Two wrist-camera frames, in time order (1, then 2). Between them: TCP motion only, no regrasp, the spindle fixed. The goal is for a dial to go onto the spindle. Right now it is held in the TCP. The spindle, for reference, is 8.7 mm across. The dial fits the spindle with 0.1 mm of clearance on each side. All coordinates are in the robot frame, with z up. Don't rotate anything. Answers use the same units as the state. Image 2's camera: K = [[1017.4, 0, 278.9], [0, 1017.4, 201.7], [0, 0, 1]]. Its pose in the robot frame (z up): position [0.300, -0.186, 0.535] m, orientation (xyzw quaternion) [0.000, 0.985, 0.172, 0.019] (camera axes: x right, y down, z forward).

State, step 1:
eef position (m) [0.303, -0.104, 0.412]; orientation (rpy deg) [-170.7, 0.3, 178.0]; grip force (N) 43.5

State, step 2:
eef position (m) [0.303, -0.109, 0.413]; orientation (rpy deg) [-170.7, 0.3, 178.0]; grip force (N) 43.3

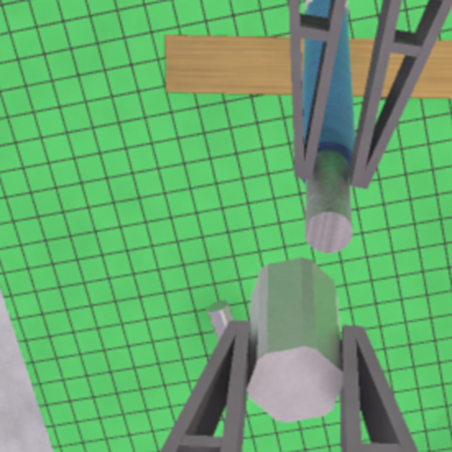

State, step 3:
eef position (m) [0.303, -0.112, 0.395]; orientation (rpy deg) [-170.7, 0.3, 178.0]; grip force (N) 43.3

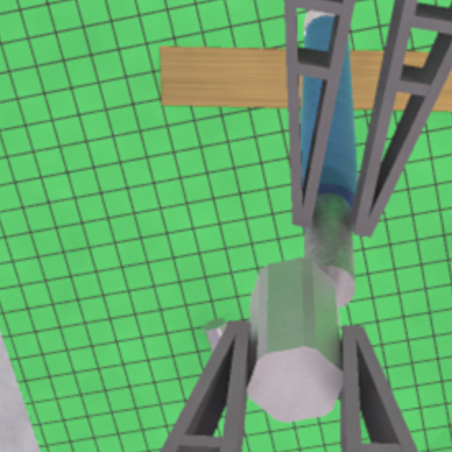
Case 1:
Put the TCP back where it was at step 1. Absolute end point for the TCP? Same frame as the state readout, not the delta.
[0.303, -0.104, 0.412]
